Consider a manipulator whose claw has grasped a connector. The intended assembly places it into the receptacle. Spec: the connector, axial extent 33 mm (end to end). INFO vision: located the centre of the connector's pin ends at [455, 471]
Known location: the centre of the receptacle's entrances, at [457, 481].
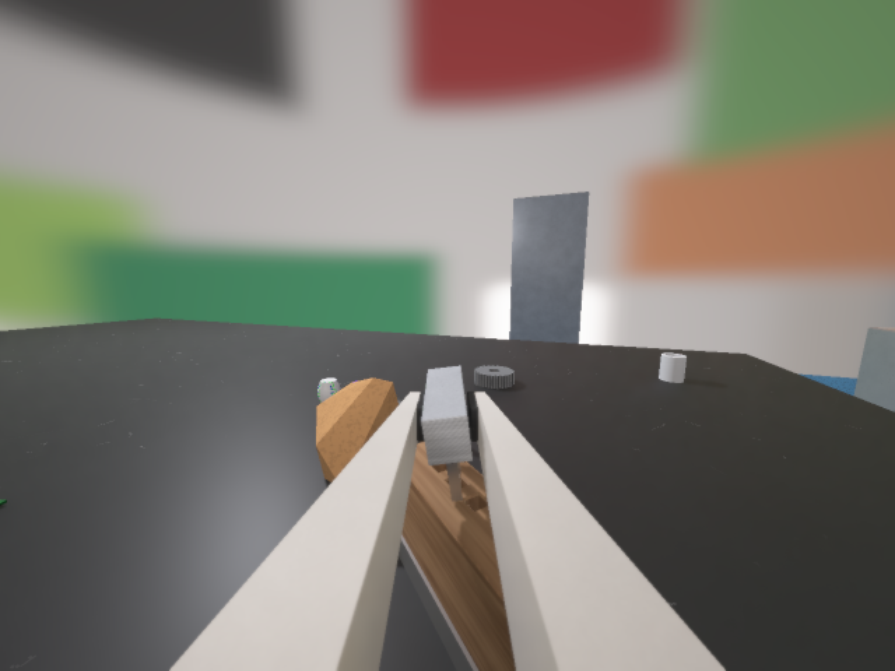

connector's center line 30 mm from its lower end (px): [445, 397]
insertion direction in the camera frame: [0.00, 0.99, 0.16]
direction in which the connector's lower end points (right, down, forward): [0.12, 0.95, 0.29]
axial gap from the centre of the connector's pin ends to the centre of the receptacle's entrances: 3 mm
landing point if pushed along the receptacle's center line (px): [455, 479]
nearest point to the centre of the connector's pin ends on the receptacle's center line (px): [457, 473]
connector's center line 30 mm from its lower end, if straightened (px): [456, 392]
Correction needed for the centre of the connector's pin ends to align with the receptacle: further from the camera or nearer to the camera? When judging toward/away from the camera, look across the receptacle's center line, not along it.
nearer
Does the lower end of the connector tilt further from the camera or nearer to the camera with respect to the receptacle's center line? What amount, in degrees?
further, 8°
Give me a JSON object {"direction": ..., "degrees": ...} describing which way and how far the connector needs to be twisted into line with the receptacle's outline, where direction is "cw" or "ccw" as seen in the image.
{"direction": "ccw", "degrees": 30}
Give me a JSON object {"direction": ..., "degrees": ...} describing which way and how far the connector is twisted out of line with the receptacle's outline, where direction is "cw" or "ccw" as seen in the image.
{"direction": "cw", "degrees": 30}
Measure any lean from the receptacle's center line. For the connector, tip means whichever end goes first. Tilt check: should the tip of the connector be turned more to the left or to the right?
left
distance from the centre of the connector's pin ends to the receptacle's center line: 2 mm
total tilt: 10°
